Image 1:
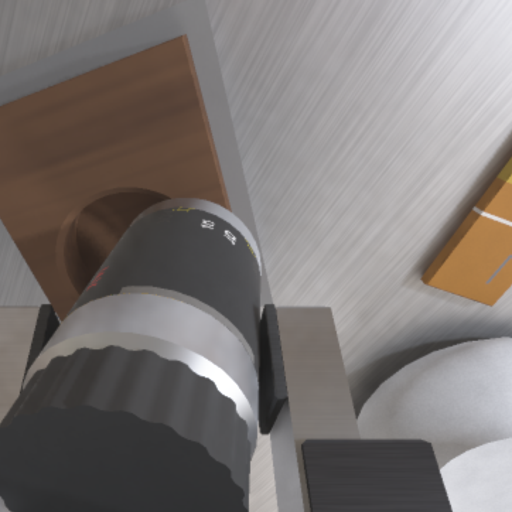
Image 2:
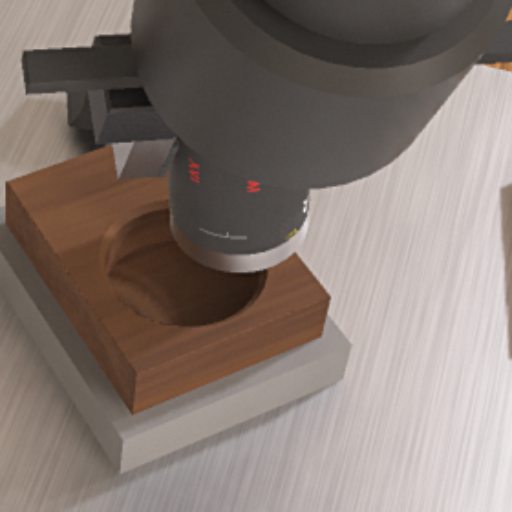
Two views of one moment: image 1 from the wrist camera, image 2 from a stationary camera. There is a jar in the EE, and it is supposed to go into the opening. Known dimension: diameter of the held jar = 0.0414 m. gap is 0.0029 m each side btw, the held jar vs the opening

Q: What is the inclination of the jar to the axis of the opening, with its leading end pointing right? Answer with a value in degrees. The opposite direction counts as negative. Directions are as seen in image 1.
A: 6
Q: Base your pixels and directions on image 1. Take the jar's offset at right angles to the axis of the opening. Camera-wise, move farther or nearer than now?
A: Farther
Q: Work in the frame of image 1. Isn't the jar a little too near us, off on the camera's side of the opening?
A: Yes
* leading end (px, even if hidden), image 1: [189, 265]
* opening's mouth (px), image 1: [135, 268]
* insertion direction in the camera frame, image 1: [0.04, -0.60, 0.80]
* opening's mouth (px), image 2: [183, 261]
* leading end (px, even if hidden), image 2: [238, 223]
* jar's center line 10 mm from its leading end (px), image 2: [239, 201]
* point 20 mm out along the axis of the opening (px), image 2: [189, 216]
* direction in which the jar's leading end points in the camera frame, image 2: [0.07, 0.66, 0.75]
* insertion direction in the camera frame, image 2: [-0.04, 0.67, 0.74]
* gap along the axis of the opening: 8.1 mm
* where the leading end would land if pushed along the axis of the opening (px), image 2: [235, 241]
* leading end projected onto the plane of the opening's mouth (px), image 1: [190, 253]
